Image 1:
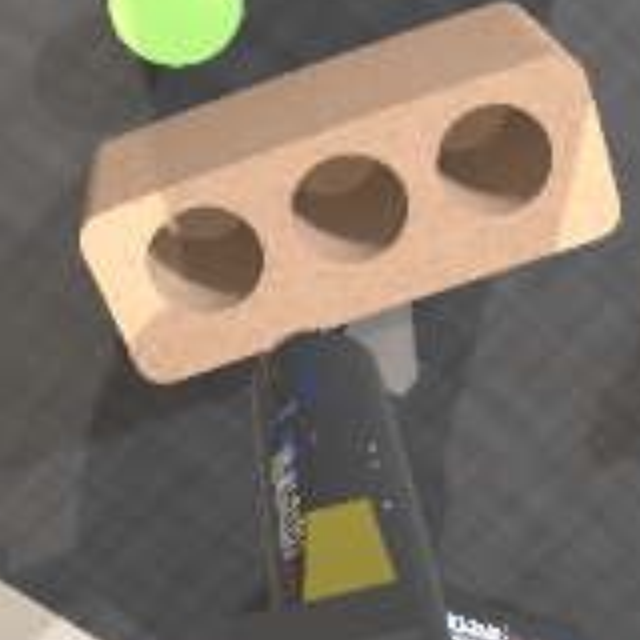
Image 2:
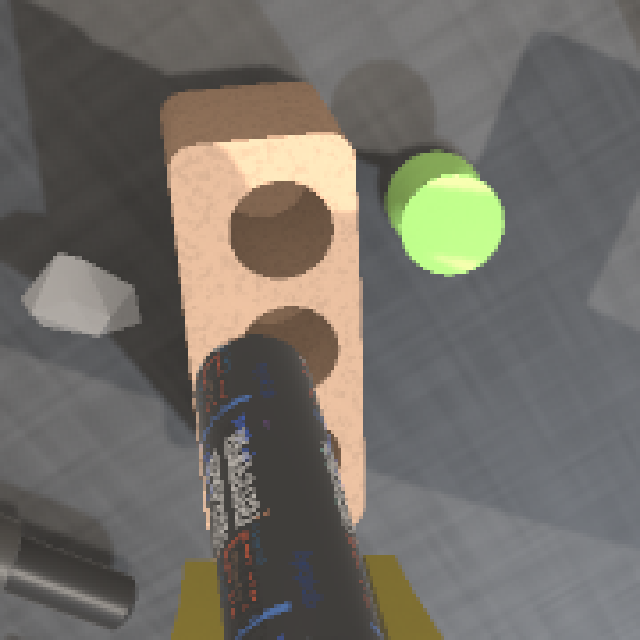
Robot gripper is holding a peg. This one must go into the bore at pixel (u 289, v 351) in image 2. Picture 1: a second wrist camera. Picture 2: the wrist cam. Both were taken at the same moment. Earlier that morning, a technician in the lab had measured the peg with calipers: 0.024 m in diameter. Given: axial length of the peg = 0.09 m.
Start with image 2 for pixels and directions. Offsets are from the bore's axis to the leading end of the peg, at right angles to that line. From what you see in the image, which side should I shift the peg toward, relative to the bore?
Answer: The right
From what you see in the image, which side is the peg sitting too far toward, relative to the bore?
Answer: The left
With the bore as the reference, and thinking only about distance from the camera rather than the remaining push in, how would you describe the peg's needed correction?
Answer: Further from the camera
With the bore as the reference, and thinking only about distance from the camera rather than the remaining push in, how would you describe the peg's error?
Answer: Closer to the camera than the target
